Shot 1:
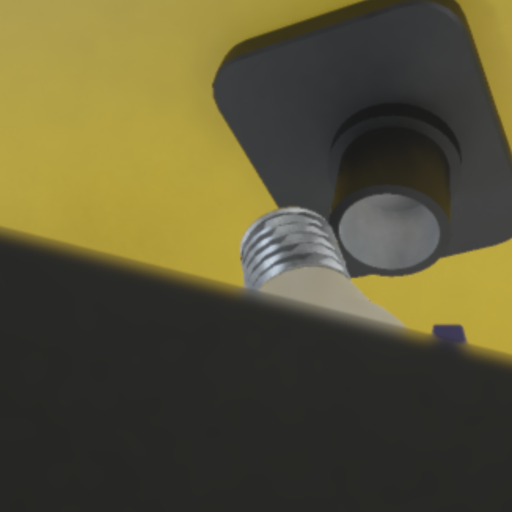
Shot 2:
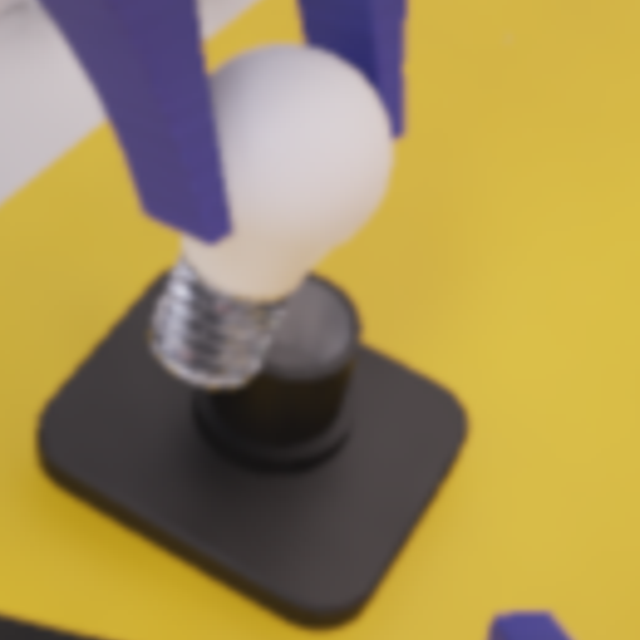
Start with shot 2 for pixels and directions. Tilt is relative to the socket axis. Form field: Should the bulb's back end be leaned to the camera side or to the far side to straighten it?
The back end should be leaned 16.9° to the camera side.

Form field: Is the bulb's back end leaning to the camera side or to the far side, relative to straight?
The back end leans 16.9° to the far side.

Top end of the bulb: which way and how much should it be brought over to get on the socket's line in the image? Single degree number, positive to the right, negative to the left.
-10.2°

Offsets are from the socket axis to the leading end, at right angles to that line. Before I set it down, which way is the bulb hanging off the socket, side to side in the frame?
Left

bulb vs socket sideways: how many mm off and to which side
10.3 mm, left

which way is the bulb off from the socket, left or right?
left

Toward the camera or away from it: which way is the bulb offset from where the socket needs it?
Toward
